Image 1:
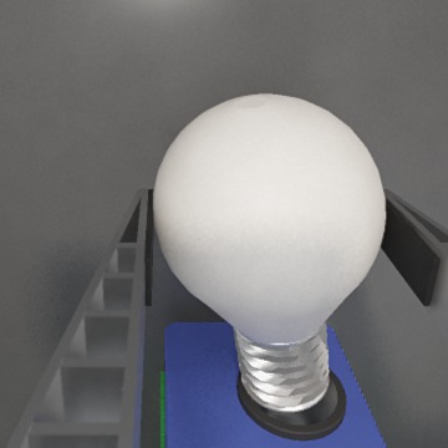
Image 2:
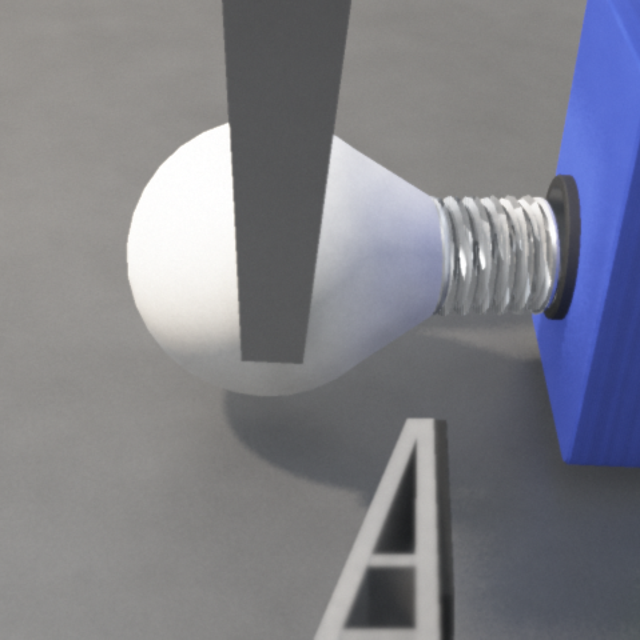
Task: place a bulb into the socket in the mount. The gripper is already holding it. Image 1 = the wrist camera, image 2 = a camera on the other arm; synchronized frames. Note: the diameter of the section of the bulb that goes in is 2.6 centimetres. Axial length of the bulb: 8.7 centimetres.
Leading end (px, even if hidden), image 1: (285, 377)
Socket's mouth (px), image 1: (290, 386)
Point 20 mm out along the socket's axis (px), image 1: (297, 332)
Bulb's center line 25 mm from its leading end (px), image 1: (276, 311)
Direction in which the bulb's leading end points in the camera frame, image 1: [0.18, 0.90, 0.39]
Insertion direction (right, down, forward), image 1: [0.00, 0.93, 0.36]
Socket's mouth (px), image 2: (551, 247)
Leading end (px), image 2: (541, 255)
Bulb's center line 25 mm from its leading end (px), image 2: (429, 256)
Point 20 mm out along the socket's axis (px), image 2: (460, 241)
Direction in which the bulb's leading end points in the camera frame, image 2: [0.96, -0.02, 0.26]
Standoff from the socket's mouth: 2.3 mm
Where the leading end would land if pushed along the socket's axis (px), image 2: (552, 255)
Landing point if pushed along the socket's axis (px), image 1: (284, 383)
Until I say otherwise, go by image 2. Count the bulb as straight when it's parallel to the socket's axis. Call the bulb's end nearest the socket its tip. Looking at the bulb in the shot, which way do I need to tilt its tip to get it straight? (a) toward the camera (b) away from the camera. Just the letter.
a
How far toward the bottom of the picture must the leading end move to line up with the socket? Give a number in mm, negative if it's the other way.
-1.9
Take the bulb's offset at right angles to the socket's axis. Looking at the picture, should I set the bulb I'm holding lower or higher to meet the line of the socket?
higher
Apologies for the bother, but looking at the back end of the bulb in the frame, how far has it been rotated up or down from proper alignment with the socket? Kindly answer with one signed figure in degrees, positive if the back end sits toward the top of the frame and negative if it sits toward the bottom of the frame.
-4°
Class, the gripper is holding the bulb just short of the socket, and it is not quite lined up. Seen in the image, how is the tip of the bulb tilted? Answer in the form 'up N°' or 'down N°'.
up 4°
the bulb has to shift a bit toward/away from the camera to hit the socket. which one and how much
away, 0.8 mm
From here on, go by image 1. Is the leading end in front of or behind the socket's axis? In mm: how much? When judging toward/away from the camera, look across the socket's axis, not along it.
0.6 mm behind
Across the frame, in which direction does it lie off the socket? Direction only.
left
